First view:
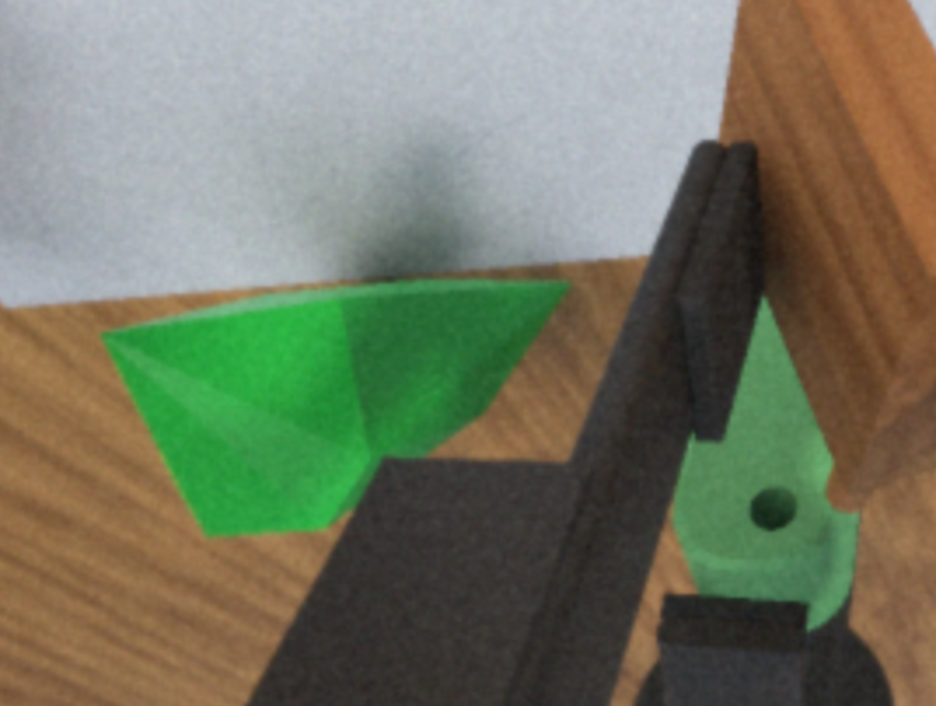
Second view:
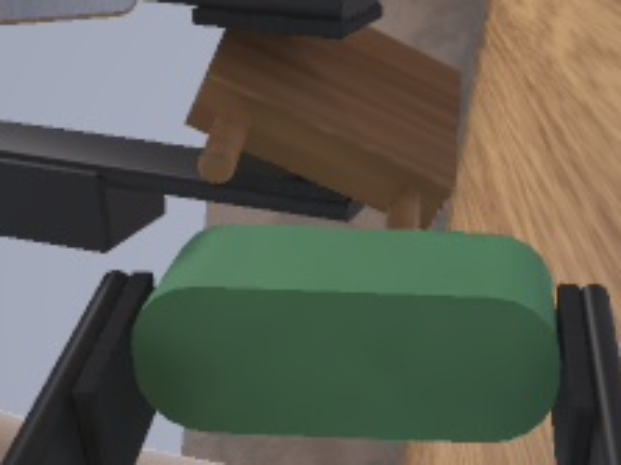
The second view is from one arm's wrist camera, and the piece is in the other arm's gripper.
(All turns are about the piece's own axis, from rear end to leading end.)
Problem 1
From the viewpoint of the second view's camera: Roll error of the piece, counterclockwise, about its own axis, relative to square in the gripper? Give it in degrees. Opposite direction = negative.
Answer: -27.1
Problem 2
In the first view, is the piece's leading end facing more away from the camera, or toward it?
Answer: away
